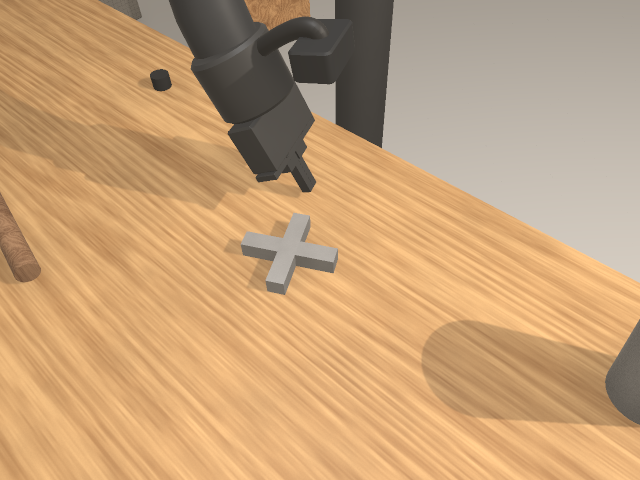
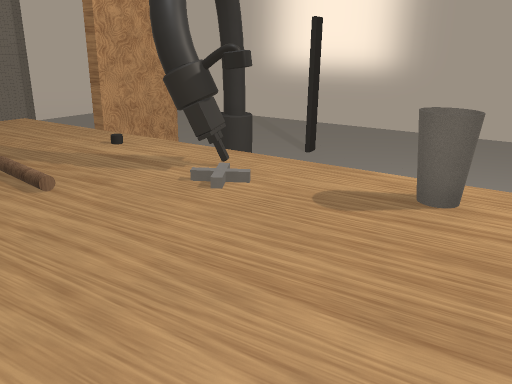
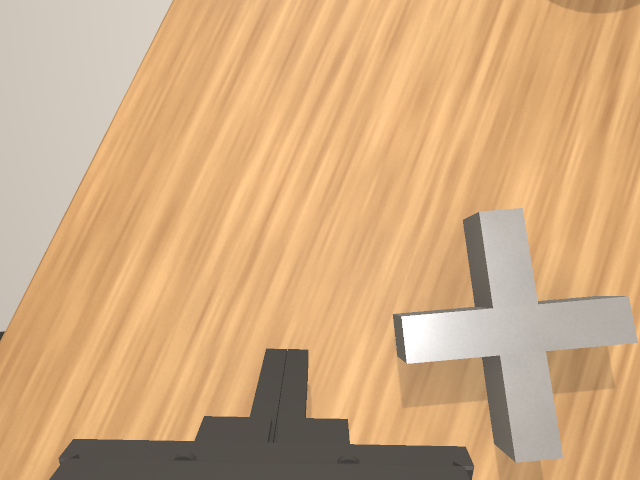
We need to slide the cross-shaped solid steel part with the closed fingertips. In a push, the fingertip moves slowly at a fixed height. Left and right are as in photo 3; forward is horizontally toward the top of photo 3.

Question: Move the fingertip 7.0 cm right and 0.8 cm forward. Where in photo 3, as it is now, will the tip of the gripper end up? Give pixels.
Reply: (490, 332)

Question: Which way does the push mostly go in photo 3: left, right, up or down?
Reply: right

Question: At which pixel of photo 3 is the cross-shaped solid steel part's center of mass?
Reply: (508, 327)

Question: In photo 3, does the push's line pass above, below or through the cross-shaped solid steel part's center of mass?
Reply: Through it

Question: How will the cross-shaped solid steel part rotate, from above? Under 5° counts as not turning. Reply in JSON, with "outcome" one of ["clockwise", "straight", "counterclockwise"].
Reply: {"outcome": "straight"}
